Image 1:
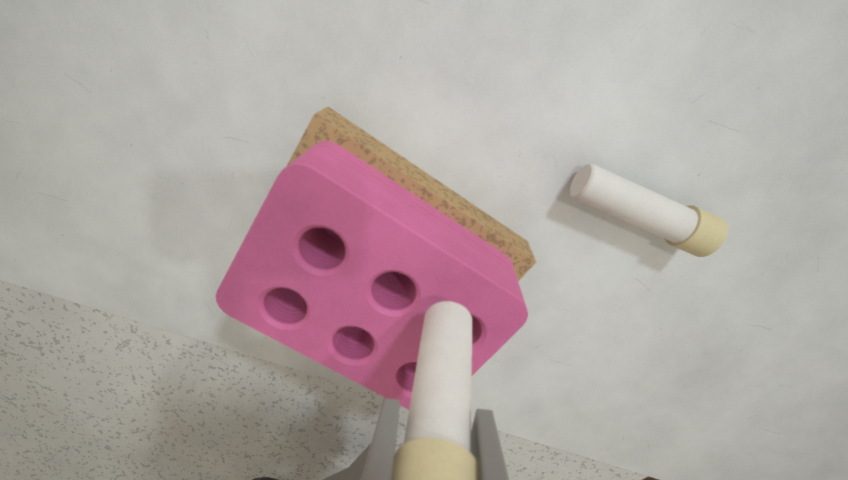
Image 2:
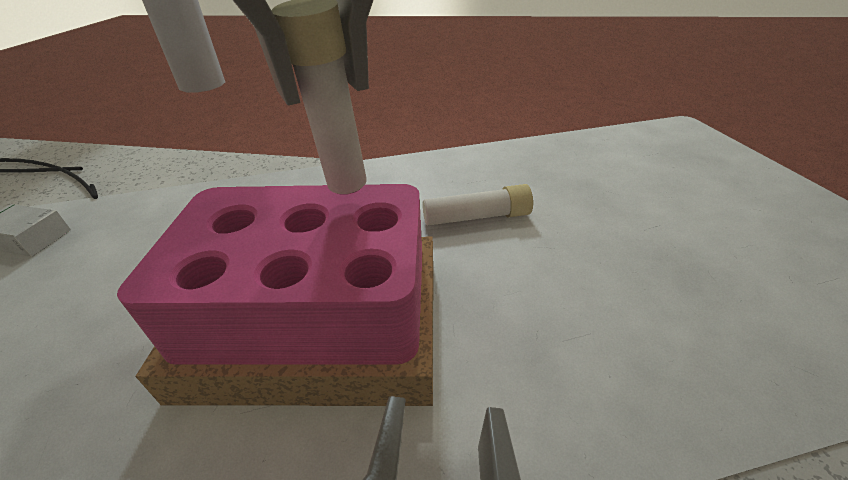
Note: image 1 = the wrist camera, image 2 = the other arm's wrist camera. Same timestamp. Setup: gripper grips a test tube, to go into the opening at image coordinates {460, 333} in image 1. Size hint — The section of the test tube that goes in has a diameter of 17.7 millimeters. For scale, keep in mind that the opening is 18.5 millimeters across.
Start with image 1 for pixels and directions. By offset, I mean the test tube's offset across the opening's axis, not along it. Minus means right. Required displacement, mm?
-4 mm
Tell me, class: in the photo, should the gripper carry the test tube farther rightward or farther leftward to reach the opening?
It should carry it farther rightward.
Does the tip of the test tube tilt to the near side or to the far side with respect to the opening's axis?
near side
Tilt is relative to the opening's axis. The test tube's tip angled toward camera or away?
toward
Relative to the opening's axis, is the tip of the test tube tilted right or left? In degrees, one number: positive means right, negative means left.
4
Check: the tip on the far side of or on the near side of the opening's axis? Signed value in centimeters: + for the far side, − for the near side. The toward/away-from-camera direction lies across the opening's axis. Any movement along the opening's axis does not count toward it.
-1.6
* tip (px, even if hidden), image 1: (448, 318)
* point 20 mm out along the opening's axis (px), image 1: (462, 367)
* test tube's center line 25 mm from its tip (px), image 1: (443, 369)
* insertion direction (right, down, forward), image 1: [0.06, -0.44, 0.90]
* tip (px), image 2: (347, 183)
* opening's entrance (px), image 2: (377, 216)
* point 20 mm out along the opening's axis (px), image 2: (372, 177)
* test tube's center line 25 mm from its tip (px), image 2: (335, 134)
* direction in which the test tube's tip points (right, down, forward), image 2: [0.06, 0.71, 0.71]
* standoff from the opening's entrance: 1.1 cm
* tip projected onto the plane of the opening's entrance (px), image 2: (351, 204)
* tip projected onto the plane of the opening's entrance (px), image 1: (447, 301)
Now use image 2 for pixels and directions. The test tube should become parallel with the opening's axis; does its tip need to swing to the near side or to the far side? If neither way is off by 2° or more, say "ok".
near side
